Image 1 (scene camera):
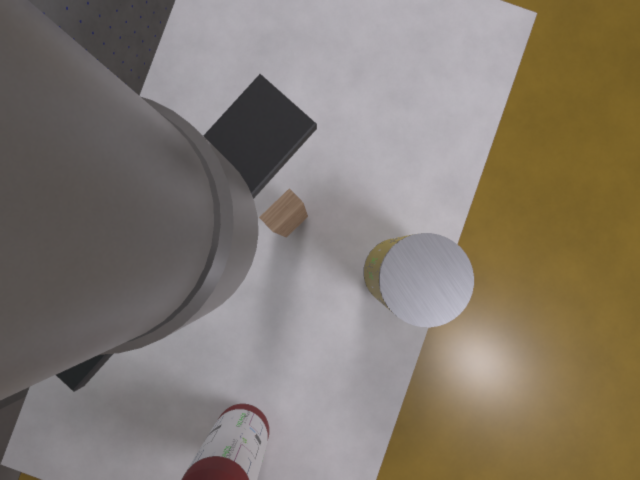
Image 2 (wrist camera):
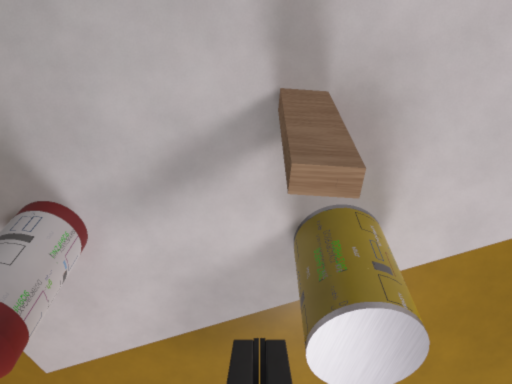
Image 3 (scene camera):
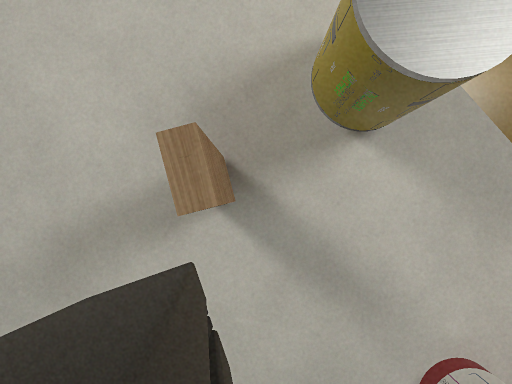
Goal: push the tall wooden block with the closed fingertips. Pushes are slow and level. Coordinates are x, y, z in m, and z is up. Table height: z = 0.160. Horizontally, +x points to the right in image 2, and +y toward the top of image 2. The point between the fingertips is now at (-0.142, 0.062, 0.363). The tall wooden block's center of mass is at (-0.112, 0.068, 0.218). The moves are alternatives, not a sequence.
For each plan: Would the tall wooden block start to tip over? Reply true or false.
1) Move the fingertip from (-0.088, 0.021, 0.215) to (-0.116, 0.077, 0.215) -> true
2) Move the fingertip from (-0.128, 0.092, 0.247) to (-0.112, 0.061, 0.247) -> true
